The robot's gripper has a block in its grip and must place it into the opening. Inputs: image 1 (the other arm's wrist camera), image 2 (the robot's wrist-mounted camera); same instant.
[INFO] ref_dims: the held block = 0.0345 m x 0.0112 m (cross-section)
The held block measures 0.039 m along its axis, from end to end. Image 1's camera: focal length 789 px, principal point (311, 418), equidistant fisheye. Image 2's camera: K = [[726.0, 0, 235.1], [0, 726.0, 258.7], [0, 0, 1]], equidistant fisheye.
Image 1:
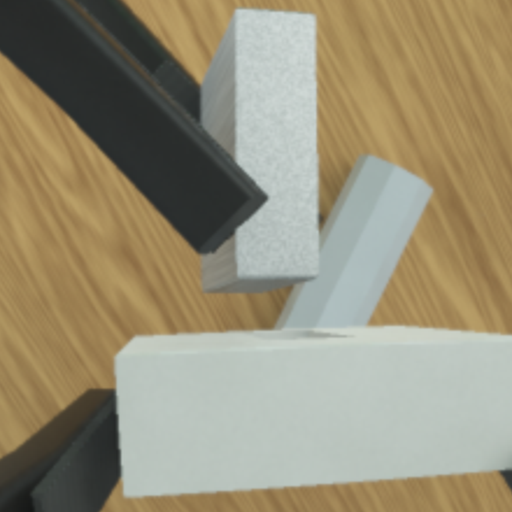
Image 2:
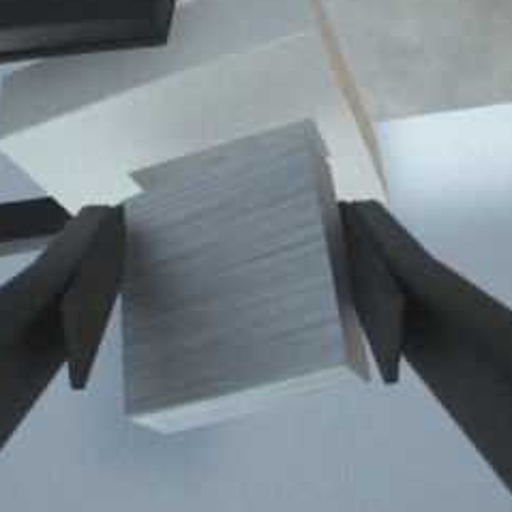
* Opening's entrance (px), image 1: (290, 334)
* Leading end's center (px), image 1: (252, 287)
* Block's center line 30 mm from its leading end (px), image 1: (251, 100)
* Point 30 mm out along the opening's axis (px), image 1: (284, 143)
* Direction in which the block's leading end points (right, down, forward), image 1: [0.01, 0.99, 0.11]
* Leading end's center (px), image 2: (222, 181)
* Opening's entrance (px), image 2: (228, 164)
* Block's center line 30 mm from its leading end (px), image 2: (240, 347)
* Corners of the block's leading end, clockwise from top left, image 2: (122, 199), (302, 130), (326, 163), (154, 225)
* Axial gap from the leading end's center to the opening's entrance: 7.6 mm
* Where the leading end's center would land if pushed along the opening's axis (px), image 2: (220, 146)
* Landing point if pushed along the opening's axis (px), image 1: (254, 335)

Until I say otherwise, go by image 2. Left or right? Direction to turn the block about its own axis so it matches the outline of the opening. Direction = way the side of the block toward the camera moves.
Right

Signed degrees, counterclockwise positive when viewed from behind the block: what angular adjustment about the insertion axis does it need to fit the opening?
-5

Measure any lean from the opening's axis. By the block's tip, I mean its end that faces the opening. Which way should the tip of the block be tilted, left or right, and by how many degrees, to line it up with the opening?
Right, 2 degrees

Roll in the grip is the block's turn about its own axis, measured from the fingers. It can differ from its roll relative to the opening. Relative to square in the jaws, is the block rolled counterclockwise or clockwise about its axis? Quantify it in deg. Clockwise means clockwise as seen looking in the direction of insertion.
Counterclockwise, 27 degrees

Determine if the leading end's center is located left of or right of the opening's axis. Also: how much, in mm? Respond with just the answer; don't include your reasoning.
Left, 1.3 mm

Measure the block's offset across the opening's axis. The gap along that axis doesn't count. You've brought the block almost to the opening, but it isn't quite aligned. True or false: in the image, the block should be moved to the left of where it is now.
False

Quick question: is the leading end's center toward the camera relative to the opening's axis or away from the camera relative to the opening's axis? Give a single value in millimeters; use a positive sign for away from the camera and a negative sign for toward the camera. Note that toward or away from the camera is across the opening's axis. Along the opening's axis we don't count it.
-5.4

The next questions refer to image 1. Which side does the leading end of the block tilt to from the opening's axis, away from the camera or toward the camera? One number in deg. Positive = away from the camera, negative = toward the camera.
-2

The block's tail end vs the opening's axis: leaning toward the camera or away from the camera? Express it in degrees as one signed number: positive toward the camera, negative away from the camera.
-2
